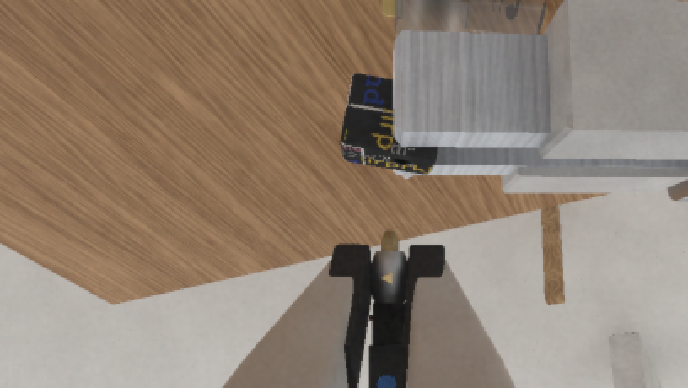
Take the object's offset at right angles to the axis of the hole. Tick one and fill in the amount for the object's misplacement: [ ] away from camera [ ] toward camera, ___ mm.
Toward camera, 3.9 mm
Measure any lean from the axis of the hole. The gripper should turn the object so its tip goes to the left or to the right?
So the tip goes to the right.
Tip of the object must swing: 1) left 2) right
2
